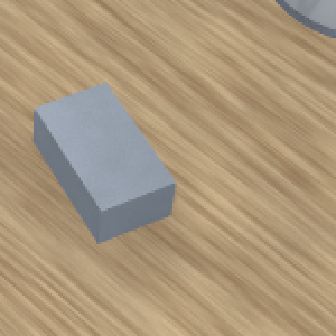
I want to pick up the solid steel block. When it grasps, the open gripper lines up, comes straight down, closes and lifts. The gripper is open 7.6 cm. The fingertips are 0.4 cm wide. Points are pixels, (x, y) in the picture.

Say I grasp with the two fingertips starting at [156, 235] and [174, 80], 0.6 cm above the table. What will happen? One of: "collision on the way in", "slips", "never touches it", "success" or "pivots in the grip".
slips
